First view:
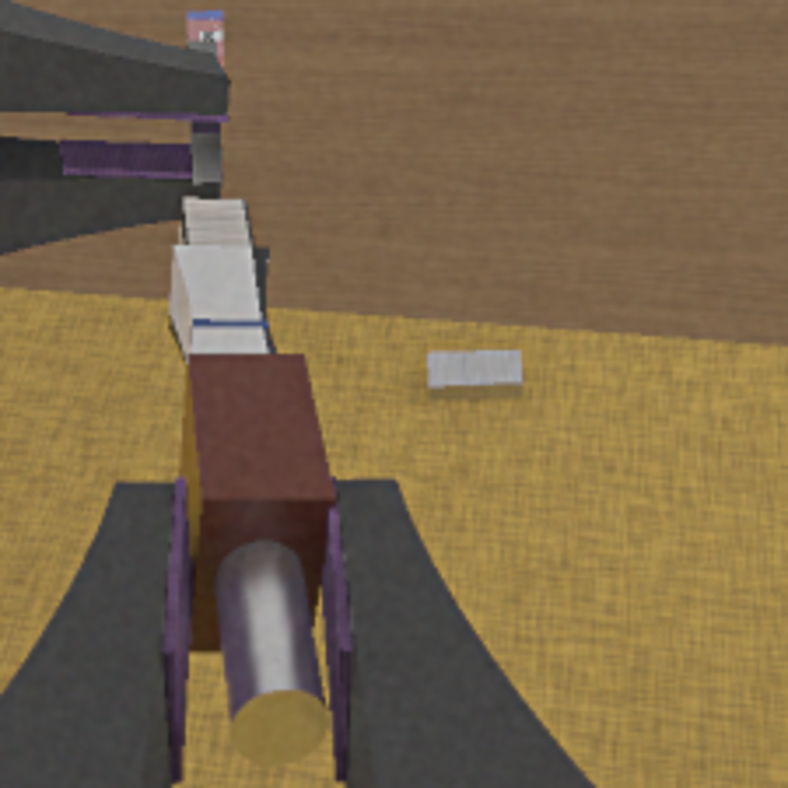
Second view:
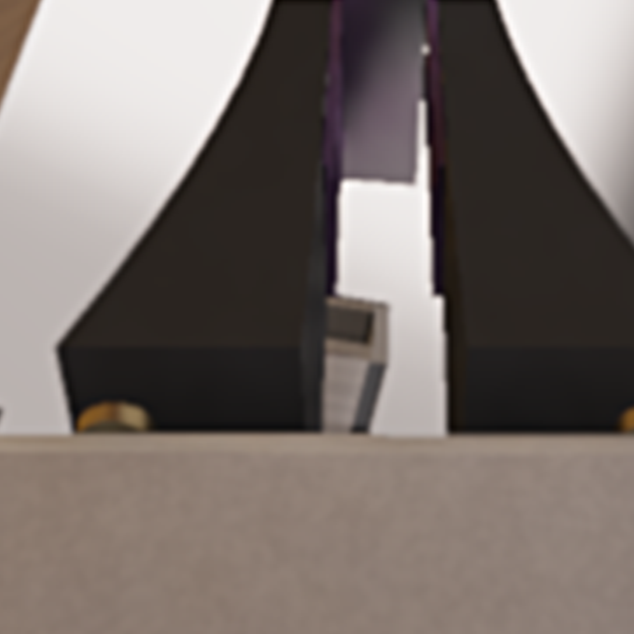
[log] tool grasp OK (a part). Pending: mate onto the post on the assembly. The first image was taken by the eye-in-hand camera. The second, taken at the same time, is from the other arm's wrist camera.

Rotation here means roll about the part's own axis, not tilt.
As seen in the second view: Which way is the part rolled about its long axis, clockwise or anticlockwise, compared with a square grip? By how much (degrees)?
anticlockwise, 6 deg
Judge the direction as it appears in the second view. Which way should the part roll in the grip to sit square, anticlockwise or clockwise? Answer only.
clockwise
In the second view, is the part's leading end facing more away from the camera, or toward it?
toward
